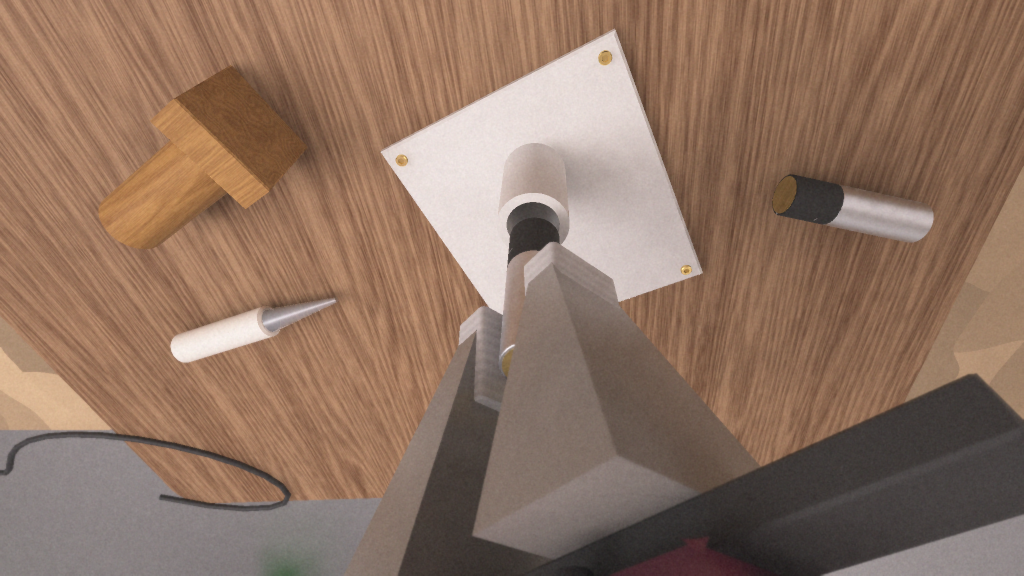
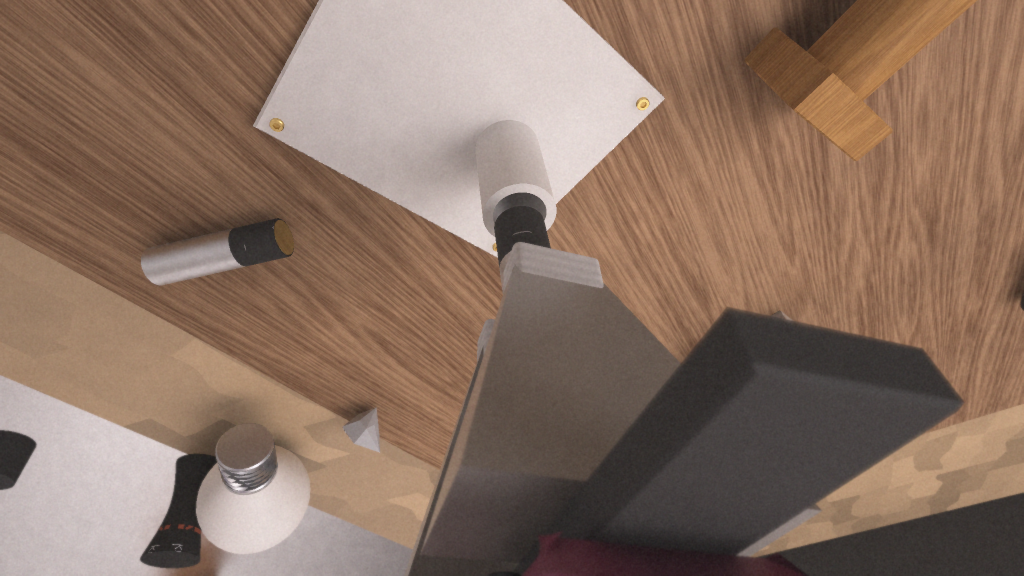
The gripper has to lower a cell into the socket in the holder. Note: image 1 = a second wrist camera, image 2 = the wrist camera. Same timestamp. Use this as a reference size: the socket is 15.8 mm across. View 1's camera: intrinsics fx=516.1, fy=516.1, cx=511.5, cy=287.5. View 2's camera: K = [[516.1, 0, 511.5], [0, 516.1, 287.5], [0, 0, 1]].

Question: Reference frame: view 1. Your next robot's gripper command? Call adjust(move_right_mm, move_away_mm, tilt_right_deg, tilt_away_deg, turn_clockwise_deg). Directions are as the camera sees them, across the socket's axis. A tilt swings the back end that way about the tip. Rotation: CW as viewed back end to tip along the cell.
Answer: adjust(-0.5, -0.9, 0, 0, 0)
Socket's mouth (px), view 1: (533, 225)
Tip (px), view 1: (534, 238)
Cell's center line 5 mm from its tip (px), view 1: (534, 248)
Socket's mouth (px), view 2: (519, 214)
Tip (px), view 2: (519, 225)
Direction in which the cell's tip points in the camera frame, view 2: [-0.11, -0.72, 0.69]
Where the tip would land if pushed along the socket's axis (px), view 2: (517, 213)
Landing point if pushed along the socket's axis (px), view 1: (534, 228)
